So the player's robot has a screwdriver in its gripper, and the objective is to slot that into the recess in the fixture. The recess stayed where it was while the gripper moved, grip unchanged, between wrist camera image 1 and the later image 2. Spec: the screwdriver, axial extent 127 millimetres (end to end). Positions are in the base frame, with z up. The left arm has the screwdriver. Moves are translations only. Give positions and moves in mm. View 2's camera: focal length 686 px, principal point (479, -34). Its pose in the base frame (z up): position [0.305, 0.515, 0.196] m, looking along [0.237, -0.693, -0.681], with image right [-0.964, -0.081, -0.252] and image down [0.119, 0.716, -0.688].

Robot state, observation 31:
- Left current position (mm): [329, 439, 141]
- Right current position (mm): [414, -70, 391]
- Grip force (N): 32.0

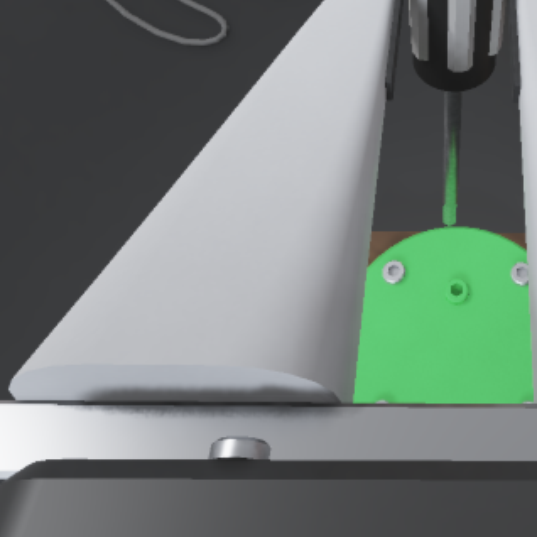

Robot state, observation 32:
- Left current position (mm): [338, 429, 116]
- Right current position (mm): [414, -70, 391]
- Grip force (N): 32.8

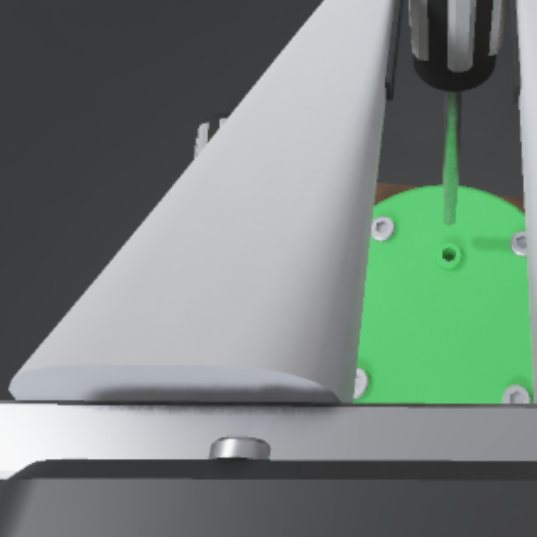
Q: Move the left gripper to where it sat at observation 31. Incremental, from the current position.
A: [-9, 10, 25]
